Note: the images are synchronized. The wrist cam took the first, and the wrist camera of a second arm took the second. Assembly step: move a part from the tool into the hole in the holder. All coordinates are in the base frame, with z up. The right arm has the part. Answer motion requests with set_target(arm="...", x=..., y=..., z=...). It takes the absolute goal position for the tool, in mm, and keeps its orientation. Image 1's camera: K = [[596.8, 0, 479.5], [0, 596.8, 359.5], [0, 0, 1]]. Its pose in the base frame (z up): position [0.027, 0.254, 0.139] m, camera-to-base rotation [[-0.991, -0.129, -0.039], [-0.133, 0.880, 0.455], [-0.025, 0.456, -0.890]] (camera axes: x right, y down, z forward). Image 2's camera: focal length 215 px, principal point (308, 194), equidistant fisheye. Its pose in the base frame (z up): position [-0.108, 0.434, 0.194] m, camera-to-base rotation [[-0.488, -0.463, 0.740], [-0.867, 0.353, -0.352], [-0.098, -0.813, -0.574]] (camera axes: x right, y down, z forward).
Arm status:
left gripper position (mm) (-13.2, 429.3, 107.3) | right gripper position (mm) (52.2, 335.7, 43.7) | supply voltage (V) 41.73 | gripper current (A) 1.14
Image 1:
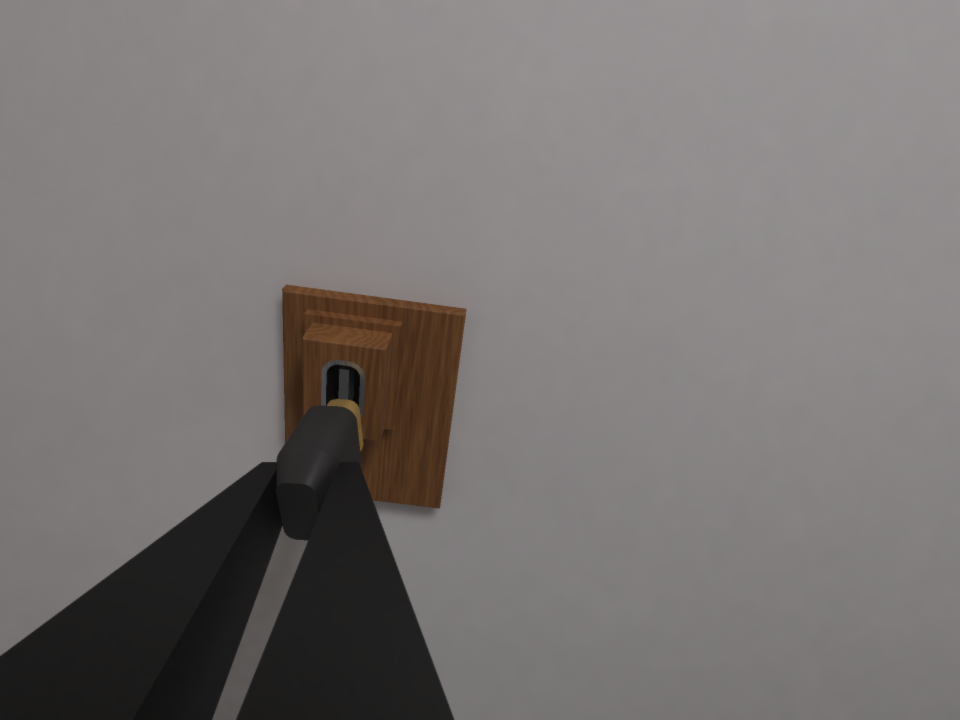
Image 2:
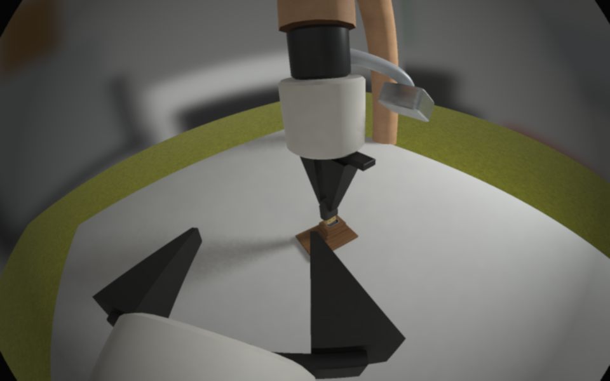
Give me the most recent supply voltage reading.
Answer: 41.73 V
